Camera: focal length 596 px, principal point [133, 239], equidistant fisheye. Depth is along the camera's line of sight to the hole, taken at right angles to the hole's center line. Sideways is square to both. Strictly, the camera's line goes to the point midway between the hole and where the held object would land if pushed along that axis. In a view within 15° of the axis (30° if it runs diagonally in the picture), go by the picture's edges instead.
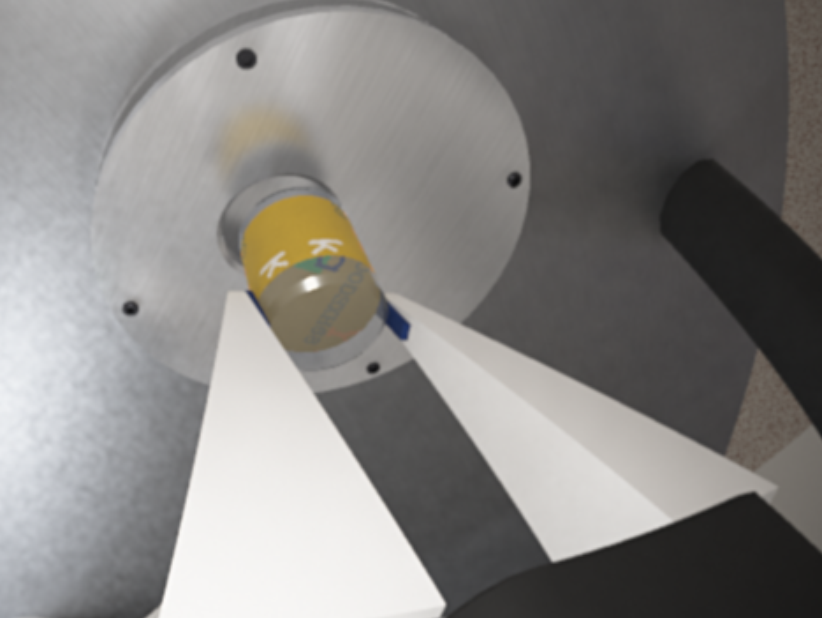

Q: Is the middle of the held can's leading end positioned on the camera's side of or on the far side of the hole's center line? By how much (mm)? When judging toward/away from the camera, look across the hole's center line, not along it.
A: 7 mm to the camera's side

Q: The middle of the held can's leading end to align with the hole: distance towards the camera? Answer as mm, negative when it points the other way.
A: -7

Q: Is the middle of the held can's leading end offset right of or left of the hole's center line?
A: Right

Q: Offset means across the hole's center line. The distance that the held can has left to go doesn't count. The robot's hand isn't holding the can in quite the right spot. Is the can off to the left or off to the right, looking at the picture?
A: It's off to the right.
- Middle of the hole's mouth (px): [281, 230]
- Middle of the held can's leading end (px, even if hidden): [292, 232]
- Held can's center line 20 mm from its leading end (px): [306, 270]
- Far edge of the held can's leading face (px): [304, 267]
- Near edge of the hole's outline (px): [264, 183]
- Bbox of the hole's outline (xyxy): [222, 178, 338, 277]
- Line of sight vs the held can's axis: 38 degrees
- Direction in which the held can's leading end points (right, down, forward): [0.01, -0.59, 0.81]
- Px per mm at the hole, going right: 2.8
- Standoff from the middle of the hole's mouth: 12 mm
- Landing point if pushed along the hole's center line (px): [285, 212]
